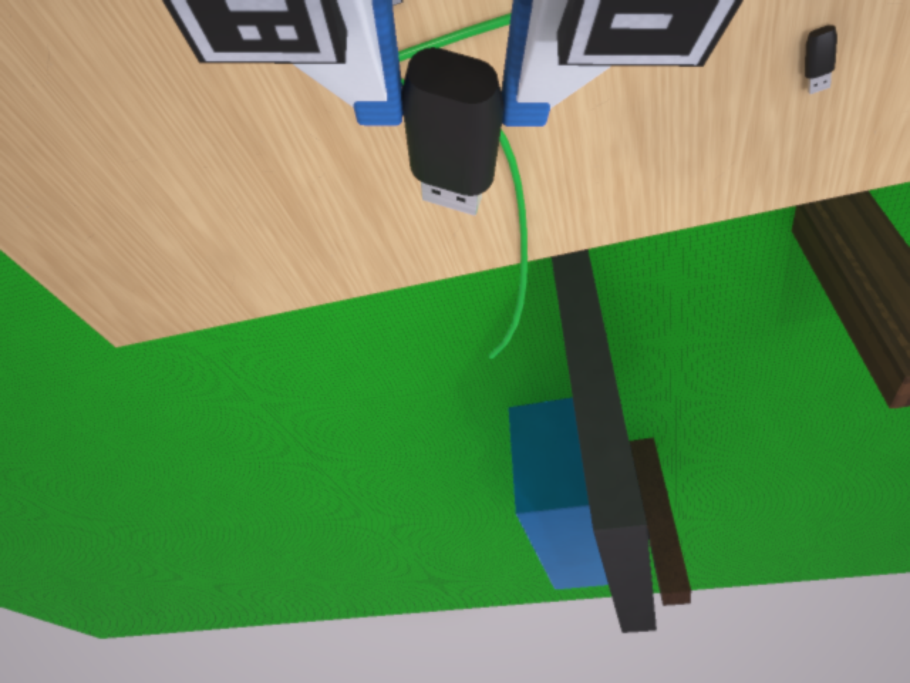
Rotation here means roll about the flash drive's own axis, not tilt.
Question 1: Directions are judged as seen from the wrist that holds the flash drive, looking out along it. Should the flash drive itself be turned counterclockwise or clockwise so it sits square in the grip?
Counterclockwise
